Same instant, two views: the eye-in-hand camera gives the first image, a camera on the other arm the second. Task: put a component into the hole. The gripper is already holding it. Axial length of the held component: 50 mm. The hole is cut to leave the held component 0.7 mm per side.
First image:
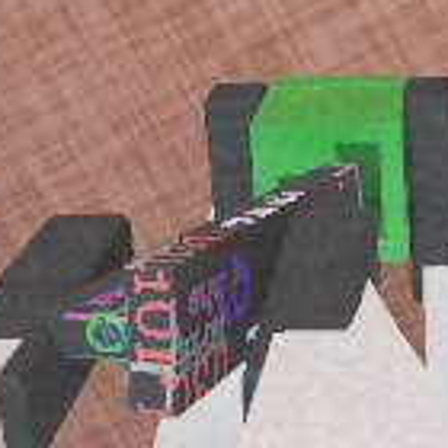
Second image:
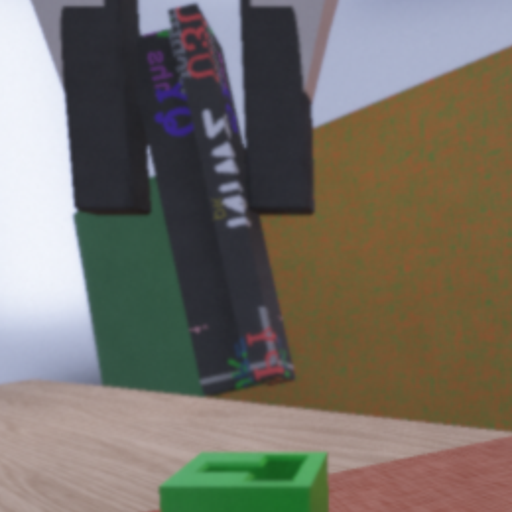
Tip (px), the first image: (316, 209)
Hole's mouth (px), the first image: (329, 195)
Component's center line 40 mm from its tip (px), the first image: (161, 303)
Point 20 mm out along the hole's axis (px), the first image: (313, 262)
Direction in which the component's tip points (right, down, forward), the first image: [0.24, -0.07, 0.97]
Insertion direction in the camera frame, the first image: [0.01, -0.25, 0.97]
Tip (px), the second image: (247, 387)
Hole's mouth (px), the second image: (250, 467)
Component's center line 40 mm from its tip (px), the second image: (185, 102)
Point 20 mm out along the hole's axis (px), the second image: (244, 319)
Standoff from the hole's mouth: 11 mm
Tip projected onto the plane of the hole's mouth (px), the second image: (251, 463)
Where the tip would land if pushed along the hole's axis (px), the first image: (324, 177)

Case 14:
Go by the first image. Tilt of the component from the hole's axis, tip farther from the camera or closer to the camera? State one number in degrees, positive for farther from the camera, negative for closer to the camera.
7

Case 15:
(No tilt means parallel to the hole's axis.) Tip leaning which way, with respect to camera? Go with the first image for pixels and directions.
Away from the camera.

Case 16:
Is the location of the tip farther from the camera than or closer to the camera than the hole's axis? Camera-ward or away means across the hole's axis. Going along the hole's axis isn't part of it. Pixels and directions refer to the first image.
Closer

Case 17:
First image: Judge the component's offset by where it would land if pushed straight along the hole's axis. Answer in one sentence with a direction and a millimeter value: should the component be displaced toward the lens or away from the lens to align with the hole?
It should be displaced 2 mm away from the lens.

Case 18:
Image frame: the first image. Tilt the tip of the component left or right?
Left

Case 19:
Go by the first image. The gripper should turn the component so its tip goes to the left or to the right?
So the tip goes to the left.

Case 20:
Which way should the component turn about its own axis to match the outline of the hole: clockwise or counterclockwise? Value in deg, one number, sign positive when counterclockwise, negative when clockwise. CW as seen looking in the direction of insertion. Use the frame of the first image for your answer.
0
